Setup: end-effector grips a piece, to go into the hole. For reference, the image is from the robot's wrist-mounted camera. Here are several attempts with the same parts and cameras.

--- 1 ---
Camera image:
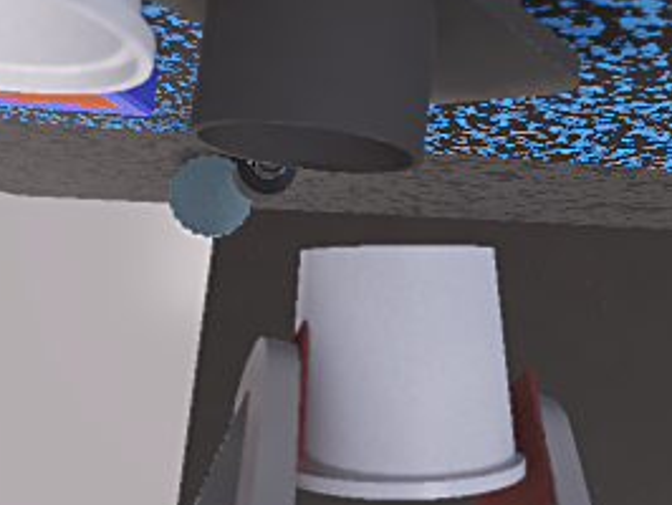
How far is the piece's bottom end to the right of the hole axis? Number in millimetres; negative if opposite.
15.7
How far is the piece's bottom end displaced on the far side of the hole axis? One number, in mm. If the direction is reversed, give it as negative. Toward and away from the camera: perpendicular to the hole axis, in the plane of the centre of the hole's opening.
4.2
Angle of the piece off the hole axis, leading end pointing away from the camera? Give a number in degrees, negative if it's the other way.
-2
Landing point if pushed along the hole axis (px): (405, 166)

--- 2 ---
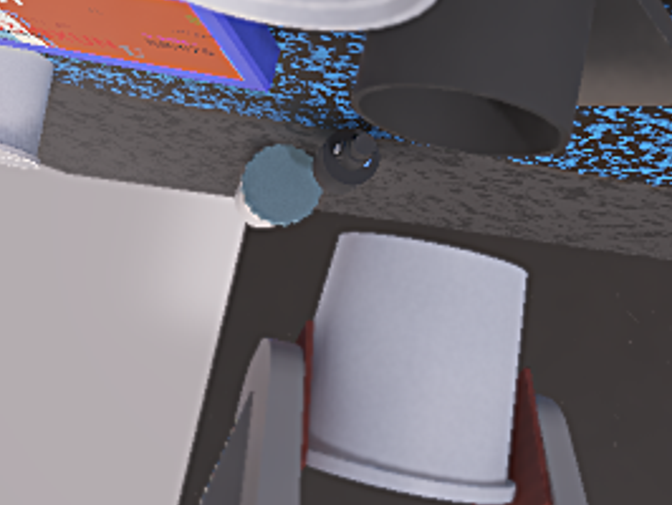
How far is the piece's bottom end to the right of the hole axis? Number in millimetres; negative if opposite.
0.0
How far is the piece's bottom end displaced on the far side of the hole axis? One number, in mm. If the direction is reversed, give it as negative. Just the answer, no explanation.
0.0
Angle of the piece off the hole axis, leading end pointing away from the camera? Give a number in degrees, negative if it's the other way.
0
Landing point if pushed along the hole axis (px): (458, 124)

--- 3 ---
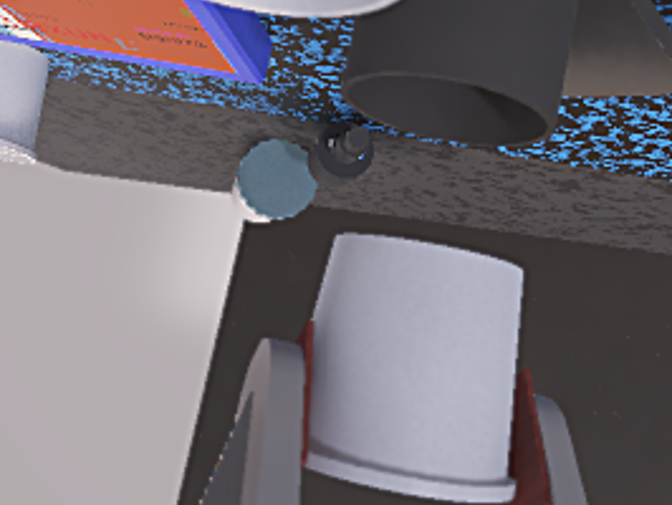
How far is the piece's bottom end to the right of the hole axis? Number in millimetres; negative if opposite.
1.7
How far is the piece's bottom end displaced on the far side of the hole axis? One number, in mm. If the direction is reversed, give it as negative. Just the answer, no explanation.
-1.9
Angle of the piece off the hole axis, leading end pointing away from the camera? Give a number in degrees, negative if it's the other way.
0
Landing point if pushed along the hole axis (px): (456, 112)

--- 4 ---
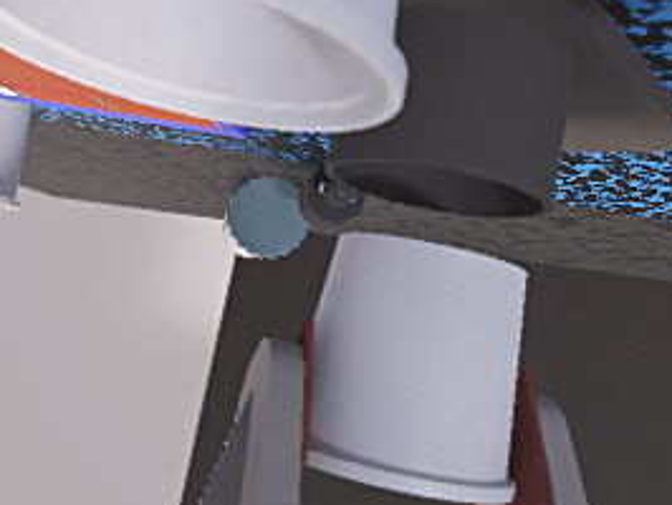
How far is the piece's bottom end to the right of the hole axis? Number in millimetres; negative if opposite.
1.1
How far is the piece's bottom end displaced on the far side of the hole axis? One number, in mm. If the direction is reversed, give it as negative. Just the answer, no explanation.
2.9
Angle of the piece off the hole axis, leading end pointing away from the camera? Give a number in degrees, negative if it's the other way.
0
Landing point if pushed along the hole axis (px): (442, 196)

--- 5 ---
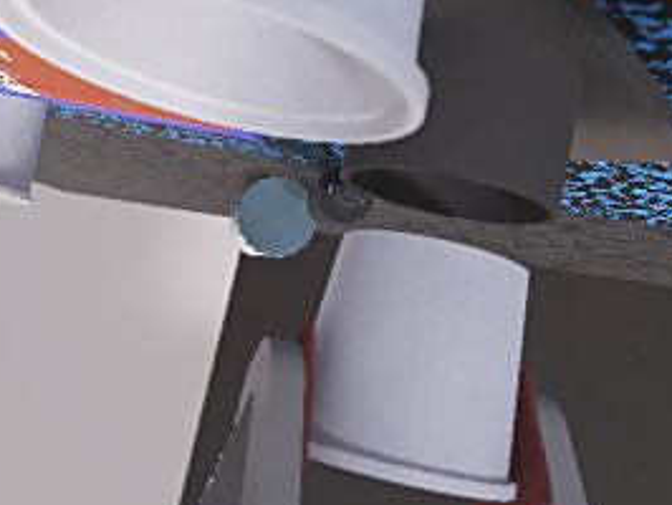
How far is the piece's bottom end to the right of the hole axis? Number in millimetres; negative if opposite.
-0.1
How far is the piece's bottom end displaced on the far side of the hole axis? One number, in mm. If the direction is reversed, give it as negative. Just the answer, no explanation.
-0.5
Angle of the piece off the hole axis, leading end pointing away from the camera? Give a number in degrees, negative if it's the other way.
3
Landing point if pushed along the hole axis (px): (446, 197)

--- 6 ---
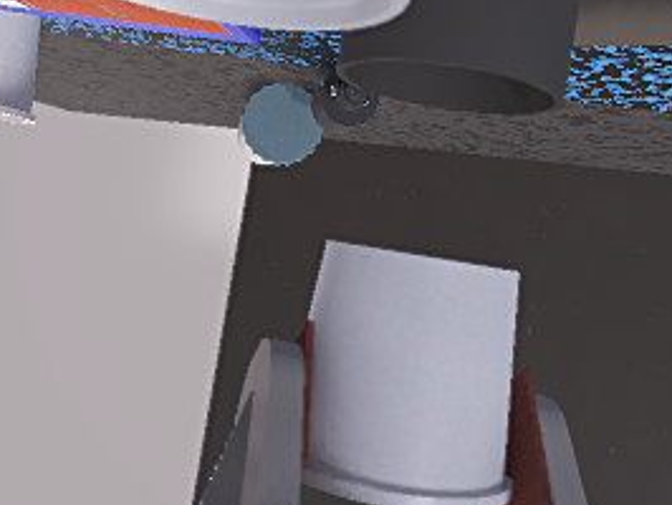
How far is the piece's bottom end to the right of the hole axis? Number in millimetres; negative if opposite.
0.2
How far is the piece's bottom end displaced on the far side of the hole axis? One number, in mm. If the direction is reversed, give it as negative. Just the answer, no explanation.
-0.7
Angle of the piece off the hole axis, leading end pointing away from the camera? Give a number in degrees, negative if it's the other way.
0
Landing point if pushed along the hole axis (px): (449, 89)

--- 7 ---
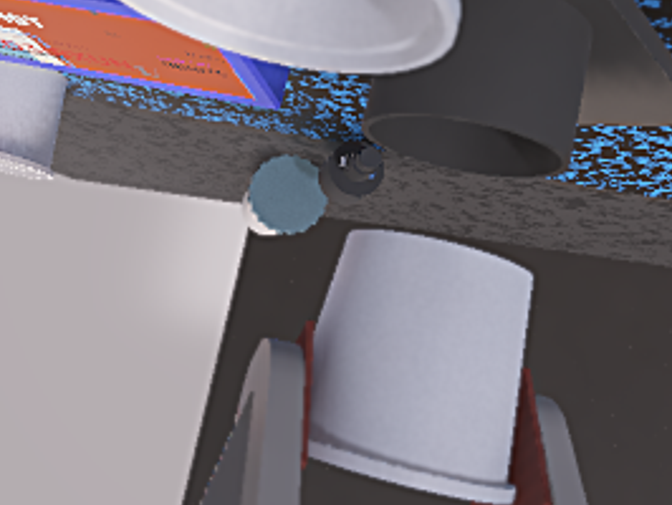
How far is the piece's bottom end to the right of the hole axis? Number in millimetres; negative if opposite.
-0.4
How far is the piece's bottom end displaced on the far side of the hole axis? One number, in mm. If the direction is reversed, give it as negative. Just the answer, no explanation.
-6.6
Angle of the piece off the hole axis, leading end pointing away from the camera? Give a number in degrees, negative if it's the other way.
3
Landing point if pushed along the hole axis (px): (463, 138)
